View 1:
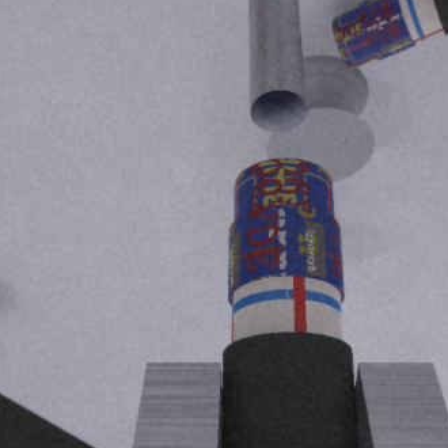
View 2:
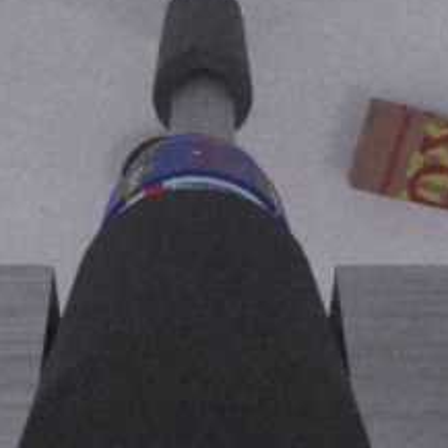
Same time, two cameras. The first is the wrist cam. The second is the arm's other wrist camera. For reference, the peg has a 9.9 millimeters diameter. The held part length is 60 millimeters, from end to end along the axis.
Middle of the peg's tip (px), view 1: (278, 112)
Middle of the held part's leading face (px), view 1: (283, 185)
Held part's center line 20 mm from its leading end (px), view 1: (285, 290)
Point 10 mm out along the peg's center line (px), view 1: (280, 154)
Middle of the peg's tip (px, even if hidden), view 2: (201, 221)
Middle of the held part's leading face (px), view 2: (194, 208)
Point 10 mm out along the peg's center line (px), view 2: (200, 257)
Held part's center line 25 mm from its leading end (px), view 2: (194, 283)
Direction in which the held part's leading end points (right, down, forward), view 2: [0.00, -0.27, 0.96]
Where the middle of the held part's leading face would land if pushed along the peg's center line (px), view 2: (195, 171)
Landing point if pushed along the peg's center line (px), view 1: (281, 138)
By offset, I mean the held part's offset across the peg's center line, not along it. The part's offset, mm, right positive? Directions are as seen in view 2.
-1 mm
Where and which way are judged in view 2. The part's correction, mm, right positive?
1 mm
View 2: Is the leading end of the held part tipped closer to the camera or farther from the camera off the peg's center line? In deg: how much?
8° farther
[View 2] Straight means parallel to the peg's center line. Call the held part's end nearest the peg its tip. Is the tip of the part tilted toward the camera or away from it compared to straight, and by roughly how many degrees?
Away from the camera, 8°
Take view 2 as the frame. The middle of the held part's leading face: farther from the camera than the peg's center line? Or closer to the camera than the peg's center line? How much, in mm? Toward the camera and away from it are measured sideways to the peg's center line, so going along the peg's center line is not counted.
7 mm closer
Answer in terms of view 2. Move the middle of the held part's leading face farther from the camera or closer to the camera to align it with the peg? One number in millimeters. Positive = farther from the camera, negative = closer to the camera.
+7
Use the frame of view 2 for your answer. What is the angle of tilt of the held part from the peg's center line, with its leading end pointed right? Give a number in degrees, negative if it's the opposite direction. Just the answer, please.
0
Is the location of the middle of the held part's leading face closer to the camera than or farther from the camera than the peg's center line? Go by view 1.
Farther
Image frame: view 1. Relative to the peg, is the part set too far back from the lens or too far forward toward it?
Too far back from the lens, 7 mm.
